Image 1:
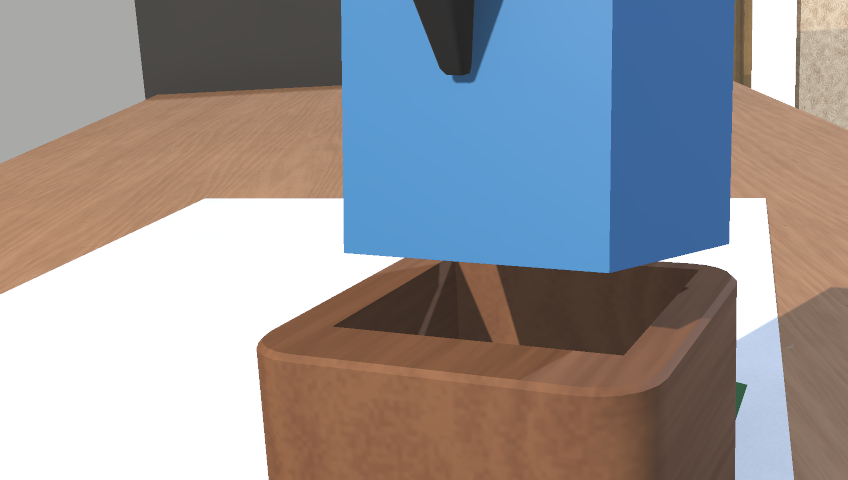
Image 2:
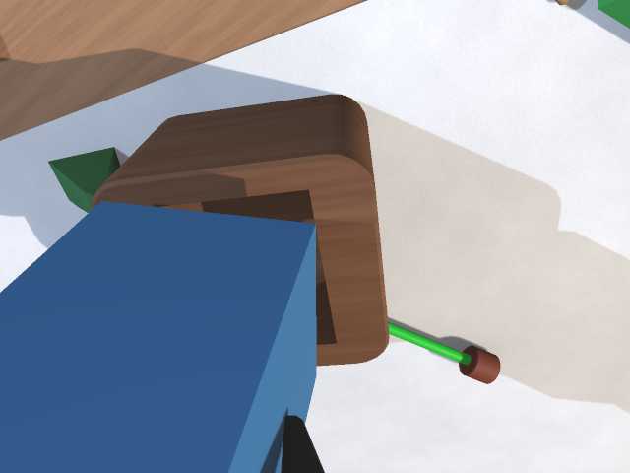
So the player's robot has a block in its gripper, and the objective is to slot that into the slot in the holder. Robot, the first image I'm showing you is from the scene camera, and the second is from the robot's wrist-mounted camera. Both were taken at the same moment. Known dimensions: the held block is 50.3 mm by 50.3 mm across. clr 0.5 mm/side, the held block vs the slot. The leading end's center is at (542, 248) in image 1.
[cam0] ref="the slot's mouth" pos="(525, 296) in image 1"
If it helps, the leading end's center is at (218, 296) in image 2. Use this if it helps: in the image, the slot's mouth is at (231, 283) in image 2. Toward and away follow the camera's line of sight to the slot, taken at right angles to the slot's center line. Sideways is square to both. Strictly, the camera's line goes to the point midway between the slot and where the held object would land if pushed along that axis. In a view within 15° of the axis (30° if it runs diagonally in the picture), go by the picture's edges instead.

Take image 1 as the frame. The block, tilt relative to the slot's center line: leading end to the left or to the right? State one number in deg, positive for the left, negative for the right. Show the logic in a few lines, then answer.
Leading end at (542, 248)
30 mm back along its center line: (543, 78)
If it were straight, that would be at (537, 79)
The difference has a component of 6.6 px to the right
At about 5.77 px/mm, that's 6.6 / 5.77 = 1.1 mm
Its tail end leans asin(1.1 / 30) = 2° that way, so its leading end points to the left
Answer: 2
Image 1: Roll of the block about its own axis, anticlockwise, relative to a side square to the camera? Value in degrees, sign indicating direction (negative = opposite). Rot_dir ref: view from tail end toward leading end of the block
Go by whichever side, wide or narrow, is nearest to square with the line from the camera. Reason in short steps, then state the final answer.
Across its leading end, its midline runs from (426, 240) to (675, 257)
Square to the camera, that would run from (402, 247) to (685, 249)
So it's rolled about 29° clockwise
Answer: -29
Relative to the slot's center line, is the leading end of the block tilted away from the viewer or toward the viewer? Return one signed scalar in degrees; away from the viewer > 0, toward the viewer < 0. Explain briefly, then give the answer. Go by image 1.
Leading end at (542, 248)
30 mm back along its center line: (543, 78)
If it were straight, that would be at (537, 79)
The difference has a component of 2.4 px away from the viewer
At about 0.59 px/mm, that's 2.4 / 0.59 = 4.1 mm
Its tail end leans asin(4.1 / 30) = 8° that way, so its leading end points toward the viewer
Answer: -8
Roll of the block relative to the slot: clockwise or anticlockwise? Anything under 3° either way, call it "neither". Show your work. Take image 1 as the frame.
Across its leading end, its midline runs from (426, 240) to (675, 257)
Matched to the slot, that would run from (416, 242) to (682, 254)
So it's rolled about 9° clockwise
Answer: Clockwise
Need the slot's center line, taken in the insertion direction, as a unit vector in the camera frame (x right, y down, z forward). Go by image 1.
[0.05, 0.97, 0.23]
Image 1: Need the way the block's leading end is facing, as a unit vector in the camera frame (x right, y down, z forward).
[0.00, 0.99, 0.10]
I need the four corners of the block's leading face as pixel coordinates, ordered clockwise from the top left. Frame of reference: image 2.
(101, 201), (315, 223), (316, 375), (148, 348)
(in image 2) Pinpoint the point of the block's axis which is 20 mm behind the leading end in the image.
(185, 357)
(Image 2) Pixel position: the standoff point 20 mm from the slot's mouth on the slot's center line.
(214, 336)
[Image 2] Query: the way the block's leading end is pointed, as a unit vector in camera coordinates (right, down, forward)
[0.19, -0.57, 0.80]
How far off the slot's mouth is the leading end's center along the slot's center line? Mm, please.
9.0 mm
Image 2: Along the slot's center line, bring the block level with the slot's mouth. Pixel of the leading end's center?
(226, 274)
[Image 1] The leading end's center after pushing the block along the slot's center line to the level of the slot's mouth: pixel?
(543, 296)
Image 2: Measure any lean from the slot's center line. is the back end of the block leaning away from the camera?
yes
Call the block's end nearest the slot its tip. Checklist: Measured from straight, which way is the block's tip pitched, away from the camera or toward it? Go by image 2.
The tip is pitched 5° toward the camera.
